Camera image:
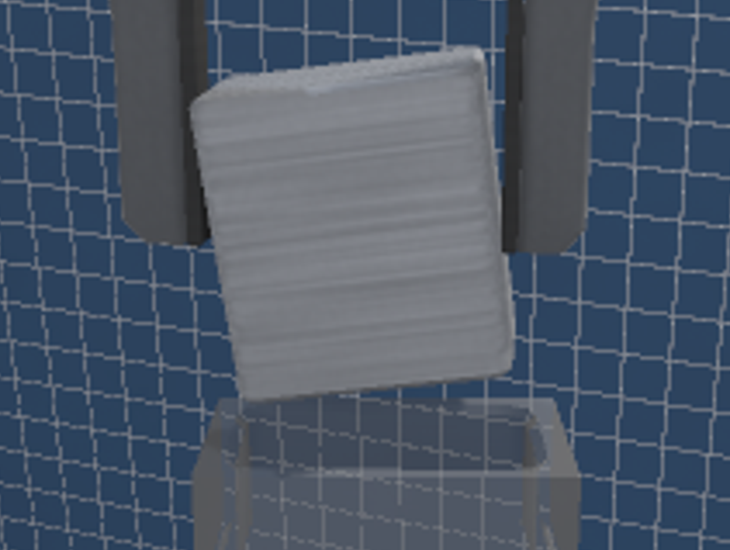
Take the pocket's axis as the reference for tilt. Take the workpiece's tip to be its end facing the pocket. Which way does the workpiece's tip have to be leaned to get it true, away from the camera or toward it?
Toward

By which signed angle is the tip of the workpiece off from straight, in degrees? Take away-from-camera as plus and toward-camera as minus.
+1.6°

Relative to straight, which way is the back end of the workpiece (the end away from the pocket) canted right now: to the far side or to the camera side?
Camera side

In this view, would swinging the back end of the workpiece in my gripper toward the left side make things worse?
Yes

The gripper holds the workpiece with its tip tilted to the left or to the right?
The tip is tilted to the right.

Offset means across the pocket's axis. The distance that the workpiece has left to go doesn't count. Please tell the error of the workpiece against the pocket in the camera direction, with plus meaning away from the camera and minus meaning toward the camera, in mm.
+7.4 mm
